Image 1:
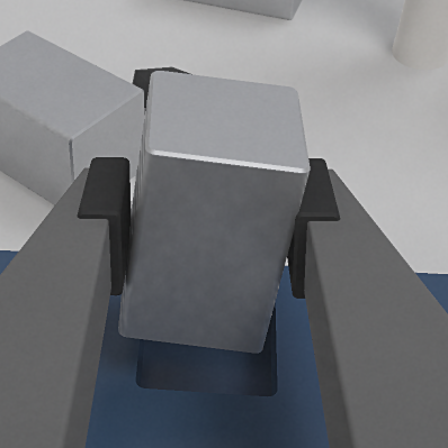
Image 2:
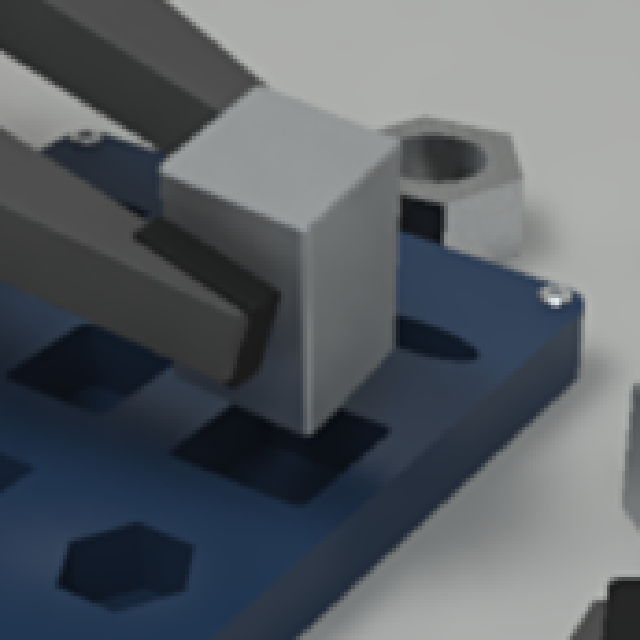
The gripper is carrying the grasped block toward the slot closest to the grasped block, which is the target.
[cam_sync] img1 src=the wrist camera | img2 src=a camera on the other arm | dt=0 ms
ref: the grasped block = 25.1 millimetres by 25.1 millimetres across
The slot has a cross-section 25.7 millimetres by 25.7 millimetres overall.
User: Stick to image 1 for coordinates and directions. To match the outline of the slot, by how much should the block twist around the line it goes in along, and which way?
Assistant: Clockwise, 2°.

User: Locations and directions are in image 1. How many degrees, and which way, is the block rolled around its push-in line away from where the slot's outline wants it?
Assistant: 2° counterclockwise.

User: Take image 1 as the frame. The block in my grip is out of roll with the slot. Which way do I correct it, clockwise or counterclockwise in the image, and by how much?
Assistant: Clockwise, by 2°.

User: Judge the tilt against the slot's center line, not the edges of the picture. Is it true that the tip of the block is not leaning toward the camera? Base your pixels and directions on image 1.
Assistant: No

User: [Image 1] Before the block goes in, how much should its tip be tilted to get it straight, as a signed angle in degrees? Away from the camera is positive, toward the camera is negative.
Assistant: +6°

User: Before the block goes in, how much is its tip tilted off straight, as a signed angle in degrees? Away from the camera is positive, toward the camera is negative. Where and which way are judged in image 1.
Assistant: -6°

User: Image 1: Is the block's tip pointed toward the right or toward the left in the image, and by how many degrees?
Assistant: Toward the left, 7°

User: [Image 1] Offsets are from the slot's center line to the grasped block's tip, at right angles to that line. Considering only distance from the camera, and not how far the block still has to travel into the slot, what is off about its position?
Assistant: It is too close to the camera

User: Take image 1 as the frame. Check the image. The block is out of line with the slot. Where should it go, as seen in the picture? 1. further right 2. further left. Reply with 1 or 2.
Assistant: 1
